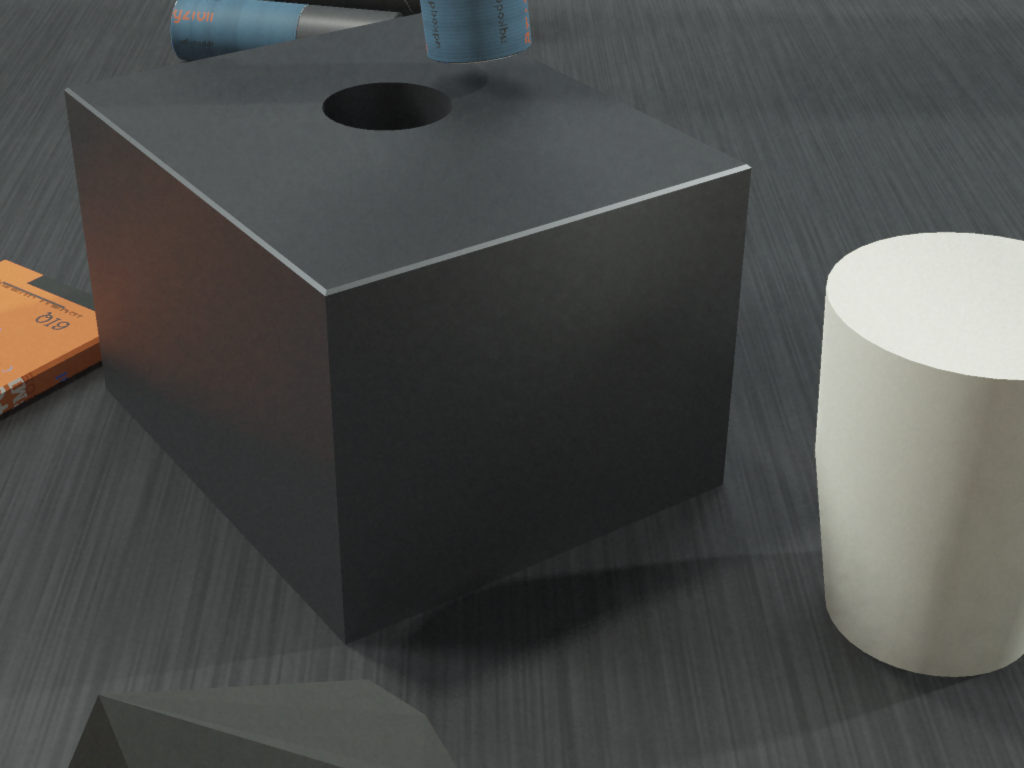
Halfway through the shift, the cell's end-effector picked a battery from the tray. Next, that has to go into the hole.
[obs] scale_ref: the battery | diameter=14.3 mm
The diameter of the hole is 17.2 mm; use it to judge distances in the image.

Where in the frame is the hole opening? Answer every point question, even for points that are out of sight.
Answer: [387, 105]
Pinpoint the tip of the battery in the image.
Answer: [480, 51]
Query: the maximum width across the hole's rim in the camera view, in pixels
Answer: 130
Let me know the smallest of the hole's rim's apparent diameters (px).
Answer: 48
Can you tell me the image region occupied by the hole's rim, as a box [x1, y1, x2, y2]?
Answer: [322, 82, 452, 130]
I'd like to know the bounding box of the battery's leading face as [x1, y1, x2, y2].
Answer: [428, 38, 532, 65]
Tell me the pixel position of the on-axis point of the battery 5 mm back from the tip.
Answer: [475, 14]
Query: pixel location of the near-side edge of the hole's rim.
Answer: [386, 130]
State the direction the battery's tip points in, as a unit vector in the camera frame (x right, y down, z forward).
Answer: [0.11, 0.91, 0.41]
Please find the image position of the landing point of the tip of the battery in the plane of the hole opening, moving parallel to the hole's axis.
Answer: [480, 78]
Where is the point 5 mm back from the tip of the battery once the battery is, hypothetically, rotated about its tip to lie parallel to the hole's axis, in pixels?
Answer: [479, 15]
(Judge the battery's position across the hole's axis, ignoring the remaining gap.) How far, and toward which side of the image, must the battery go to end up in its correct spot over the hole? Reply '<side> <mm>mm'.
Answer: left 12.5mm
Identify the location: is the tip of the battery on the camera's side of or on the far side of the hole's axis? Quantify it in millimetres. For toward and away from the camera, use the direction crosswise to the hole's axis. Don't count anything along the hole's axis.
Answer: 9.6 mm to the far side
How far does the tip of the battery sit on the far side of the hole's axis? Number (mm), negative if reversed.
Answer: 9.6
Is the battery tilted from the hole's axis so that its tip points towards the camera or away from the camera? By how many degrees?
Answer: 7 deg towards
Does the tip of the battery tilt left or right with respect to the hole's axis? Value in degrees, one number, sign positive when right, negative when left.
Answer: 7
